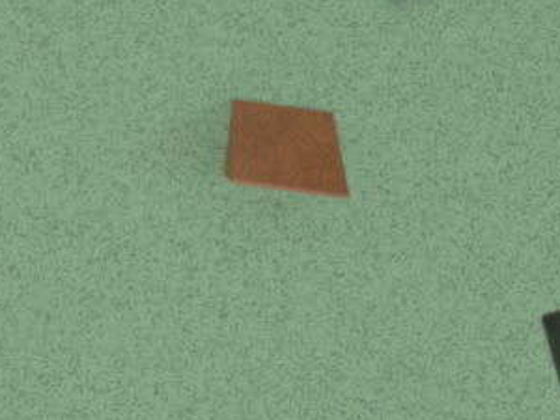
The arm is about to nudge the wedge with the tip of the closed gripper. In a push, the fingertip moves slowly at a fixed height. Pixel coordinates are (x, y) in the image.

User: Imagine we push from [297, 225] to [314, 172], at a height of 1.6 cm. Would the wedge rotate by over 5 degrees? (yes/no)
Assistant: yes
